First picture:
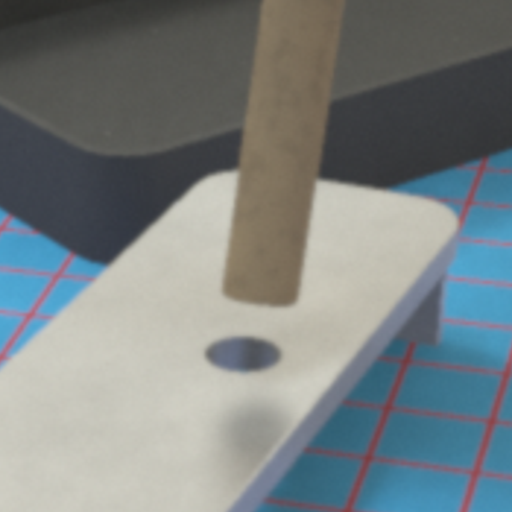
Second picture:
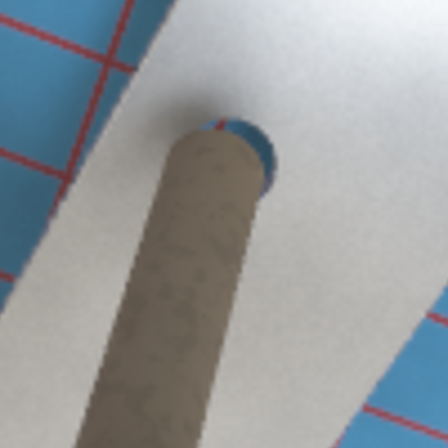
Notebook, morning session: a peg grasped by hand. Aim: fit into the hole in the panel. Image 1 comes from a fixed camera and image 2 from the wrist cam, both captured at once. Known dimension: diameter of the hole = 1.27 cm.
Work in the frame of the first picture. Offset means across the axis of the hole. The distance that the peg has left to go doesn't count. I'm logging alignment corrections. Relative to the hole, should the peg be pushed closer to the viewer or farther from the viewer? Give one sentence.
It should be pushed farther from the viewer.
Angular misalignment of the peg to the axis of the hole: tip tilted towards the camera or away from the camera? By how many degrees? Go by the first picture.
towards, 18°
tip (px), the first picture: (259, 299)
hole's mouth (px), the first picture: (243, 354)
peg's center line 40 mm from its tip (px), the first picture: (296, 47)
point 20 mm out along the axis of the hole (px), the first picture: (246, 243)
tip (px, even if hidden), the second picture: (215, 168)
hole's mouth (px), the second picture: (229, 165)
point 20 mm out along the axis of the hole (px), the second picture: (229, 217)
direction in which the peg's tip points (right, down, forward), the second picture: [0.16, -0.73, 0.67]
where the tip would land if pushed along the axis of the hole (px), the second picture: (216, 141)
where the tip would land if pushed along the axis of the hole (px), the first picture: (256, 363)
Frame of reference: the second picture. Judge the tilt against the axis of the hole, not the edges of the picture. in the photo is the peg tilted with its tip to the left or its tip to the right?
right
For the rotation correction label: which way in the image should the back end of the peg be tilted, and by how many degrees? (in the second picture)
Right, 9°
